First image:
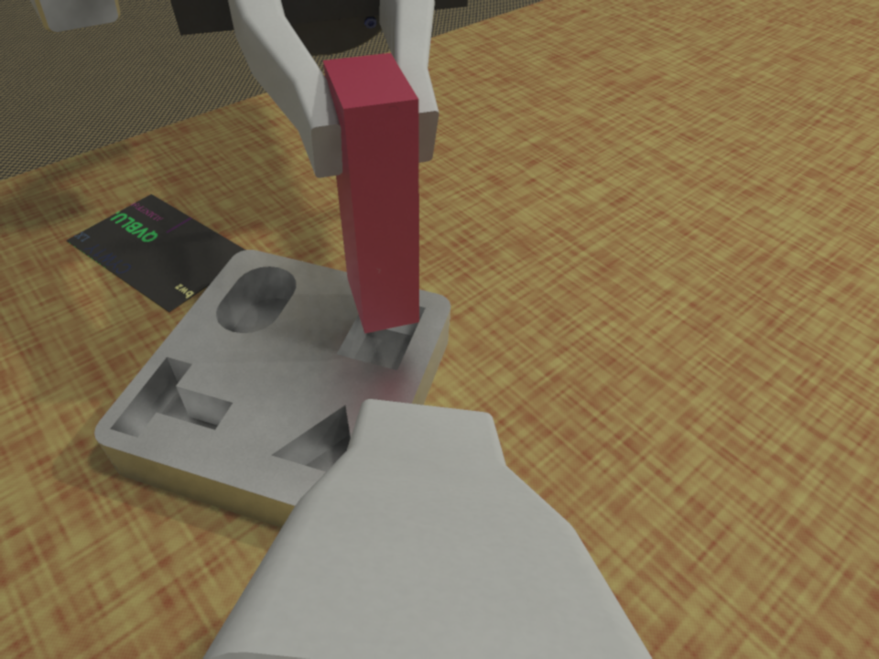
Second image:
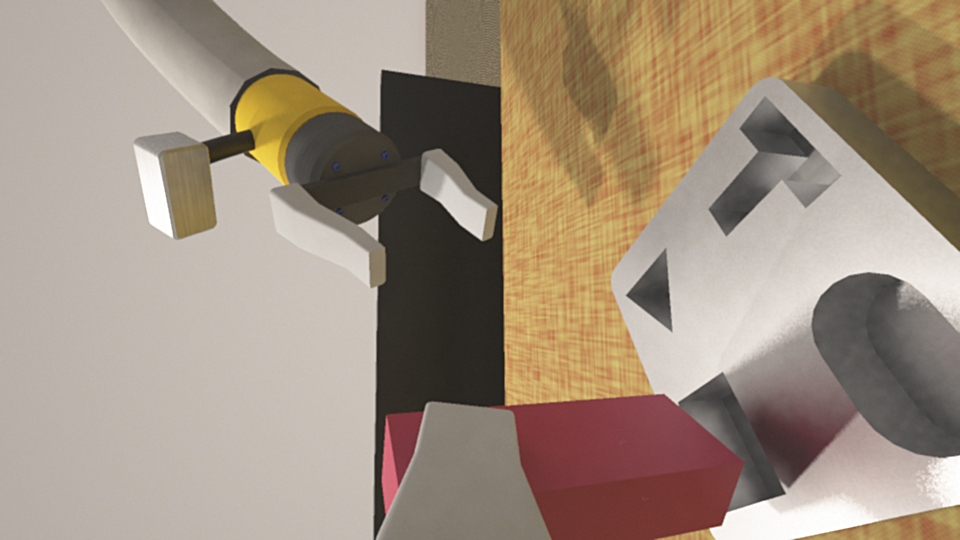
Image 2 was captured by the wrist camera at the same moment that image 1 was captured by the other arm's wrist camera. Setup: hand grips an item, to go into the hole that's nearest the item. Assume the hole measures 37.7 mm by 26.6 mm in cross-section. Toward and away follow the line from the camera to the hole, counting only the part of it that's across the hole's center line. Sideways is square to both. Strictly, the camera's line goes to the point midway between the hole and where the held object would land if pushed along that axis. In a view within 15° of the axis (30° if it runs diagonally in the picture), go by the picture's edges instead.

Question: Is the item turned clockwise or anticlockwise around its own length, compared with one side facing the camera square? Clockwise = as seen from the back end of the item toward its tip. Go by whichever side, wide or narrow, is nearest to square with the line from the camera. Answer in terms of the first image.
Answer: anticlockwise
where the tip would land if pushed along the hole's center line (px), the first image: (383, 325)
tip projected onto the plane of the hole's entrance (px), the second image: (729, 449)
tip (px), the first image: (382, 299)
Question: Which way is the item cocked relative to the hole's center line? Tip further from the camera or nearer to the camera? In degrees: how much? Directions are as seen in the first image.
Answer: 1.2° nearer
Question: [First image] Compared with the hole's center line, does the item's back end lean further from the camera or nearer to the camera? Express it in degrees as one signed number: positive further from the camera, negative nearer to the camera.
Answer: 1.2
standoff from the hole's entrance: 15.5 mm
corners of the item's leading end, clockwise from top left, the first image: (347, 278), (398, 269), (419, 322), (364, 333)
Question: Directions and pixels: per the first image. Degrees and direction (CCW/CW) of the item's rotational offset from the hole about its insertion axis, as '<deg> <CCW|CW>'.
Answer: 34.1 CCW
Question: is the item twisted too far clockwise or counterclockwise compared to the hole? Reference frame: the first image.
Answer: counterclockwise
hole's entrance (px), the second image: (724, 441)
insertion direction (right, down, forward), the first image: [-0.03, 0.68, 0.73]
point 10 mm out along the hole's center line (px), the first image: (382, 313)
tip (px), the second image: (690, 454)
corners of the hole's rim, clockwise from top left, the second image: (677, 402), (722, 371), (786, 494), (725, 513)
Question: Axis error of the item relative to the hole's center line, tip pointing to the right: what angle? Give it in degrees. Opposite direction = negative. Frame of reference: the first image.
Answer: 1.0
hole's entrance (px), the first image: (382, 330)
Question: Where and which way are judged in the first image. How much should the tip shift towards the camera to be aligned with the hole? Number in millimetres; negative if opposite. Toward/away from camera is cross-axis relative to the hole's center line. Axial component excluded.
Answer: 2.8
